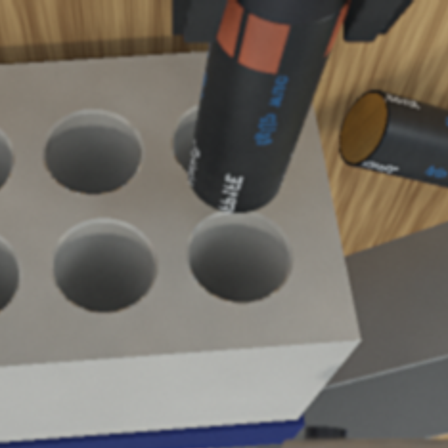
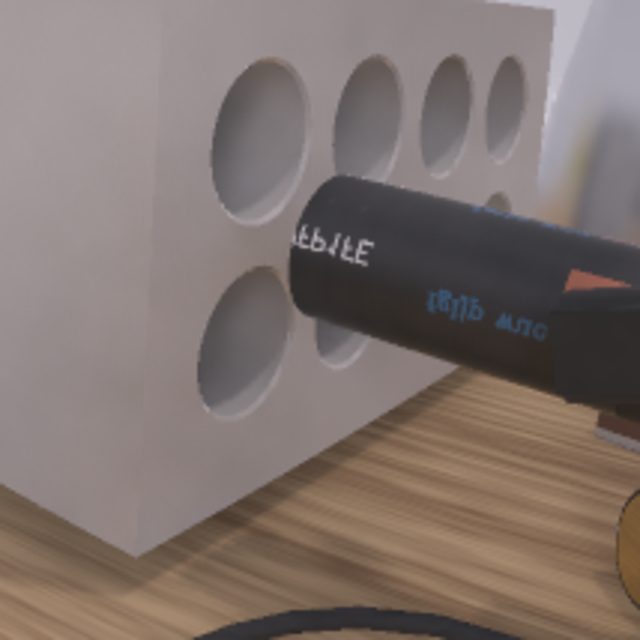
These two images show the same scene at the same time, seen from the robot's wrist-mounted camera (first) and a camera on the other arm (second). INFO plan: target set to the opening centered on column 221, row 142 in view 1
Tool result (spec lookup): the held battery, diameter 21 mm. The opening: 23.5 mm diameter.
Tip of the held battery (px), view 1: (234, 174)
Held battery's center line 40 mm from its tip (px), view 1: (278, 15)
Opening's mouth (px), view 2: (249, 344)
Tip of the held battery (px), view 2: (328, 246)
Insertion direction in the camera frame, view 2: [-0.75, -0.22, 0.63]
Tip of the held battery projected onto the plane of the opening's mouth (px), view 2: (264, 230)
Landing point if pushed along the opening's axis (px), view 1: (225, 206)

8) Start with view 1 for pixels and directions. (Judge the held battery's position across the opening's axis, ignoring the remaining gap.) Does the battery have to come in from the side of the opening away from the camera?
No

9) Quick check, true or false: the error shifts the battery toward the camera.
True

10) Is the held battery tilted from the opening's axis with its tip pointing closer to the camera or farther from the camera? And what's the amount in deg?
Closer, 1°

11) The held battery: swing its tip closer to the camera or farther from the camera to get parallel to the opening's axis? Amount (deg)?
Farther, 1°

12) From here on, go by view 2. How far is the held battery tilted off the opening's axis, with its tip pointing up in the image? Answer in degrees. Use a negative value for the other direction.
1
